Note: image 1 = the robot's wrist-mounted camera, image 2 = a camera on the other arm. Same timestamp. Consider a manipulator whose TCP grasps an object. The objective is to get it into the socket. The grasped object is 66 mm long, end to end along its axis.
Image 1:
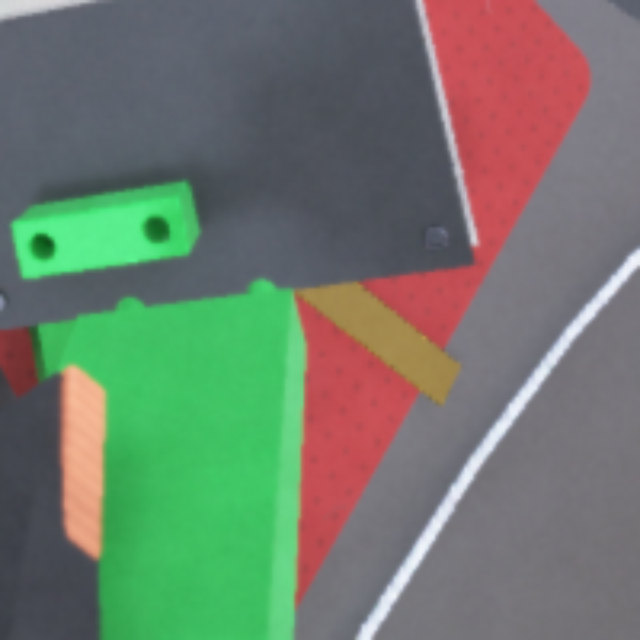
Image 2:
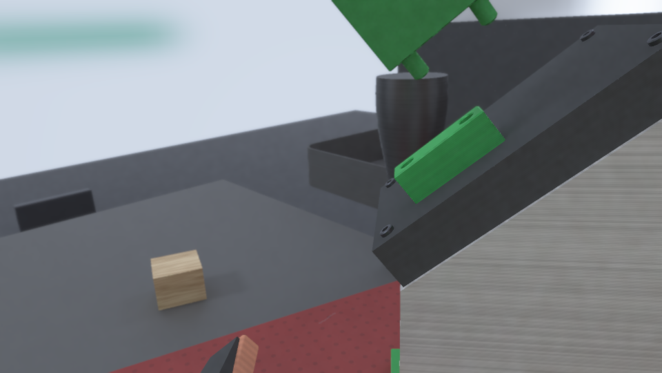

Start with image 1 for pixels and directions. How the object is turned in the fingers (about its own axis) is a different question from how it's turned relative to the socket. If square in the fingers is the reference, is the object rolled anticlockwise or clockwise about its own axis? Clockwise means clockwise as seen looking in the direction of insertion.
Clockwise

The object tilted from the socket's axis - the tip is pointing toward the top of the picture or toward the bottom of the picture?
Up

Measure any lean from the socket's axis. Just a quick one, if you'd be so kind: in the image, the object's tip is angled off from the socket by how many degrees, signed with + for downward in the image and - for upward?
-12°

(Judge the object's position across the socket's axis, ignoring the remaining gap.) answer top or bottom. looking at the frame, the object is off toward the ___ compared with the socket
bottom

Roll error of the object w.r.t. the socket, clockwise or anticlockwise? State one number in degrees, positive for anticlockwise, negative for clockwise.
-1

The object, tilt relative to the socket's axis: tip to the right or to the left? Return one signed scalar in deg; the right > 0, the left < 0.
-3
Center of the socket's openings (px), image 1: (98, 238)
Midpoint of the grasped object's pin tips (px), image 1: (196, 300)
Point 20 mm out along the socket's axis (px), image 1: (65, 279)
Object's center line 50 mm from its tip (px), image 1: (141, 560)
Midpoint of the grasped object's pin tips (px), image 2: (455, 48)
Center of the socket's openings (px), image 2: (435, 141)
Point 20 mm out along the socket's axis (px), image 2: (391, 86)
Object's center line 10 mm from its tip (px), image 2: (432, 17)
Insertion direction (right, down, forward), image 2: [0.65, 0.75, 0.15]
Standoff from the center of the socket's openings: 17.5 mm
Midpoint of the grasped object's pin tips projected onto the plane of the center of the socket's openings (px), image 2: (496, 102)
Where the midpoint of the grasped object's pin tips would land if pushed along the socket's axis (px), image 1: (214, 261)

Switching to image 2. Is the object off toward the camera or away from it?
toward

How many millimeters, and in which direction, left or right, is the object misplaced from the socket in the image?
18.9 mm, right

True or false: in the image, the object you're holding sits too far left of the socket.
False
